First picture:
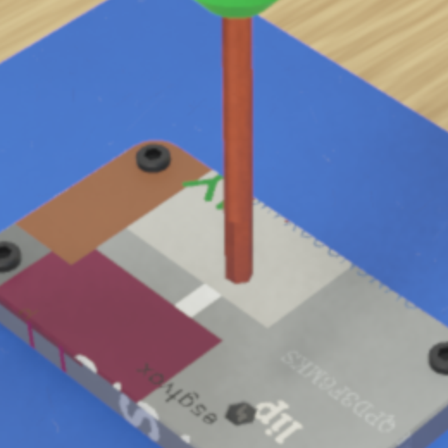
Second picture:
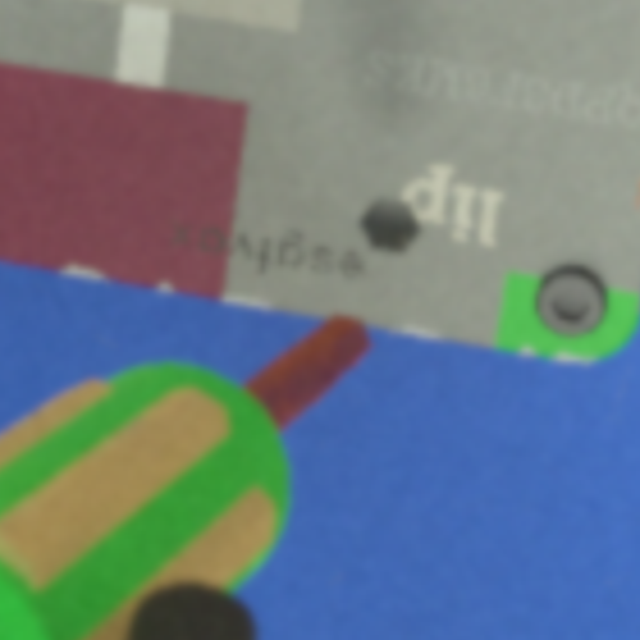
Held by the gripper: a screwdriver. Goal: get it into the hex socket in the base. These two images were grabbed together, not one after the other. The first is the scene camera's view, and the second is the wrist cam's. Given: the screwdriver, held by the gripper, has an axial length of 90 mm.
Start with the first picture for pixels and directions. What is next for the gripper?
Swing the screwdriver's rear end 2.5° left and 11.7° towards the camera, pivoting on its tip. Move the screwdriver 0.8 mm left and 0.8 mm towards the camera. Then push it straight in.
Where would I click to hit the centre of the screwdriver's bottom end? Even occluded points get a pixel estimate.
(238, 277)
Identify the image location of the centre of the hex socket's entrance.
(241, 413)
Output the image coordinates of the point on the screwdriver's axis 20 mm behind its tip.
(237, 149)
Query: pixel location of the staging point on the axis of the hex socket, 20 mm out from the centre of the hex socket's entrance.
(235, 315)
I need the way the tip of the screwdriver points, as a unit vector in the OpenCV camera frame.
[-0.04, 0.85, 0.53]
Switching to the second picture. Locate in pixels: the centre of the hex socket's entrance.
(390, 226)
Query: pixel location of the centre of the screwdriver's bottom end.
(346, 338)
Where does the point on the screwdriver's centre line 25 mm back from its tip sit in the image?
(256, 412)
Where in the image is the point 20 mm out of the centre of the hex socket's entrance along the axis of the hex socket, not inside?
(356, 320)
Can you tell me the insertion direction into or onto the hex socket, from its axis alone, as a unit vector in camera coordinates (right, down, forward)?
[0.20, -0.32, 0.93]
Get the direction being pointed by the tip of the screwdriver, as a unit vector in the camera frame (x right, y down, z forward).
[0.30, -0.13, 0.95]
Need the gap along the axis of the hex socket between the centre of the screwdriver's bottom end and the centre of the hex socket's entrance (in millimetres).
26.4
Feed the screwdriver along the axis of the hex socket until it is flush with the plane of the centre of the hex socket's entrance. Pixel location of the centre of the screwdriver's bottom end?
(391, 212)
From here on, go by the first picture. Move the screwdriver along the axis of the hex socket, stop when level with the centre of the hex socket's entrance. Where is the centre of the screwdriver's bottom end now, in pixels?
(246, 408)
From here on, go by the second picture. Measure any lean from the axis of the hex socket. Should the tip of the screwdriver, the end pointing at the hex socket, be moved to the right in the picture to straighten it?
No
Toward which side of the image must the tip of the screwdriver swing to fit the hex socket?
Left
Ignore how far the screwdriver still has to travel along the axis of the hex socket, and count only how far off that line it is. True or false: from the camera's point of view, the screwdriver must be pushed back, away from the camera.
True
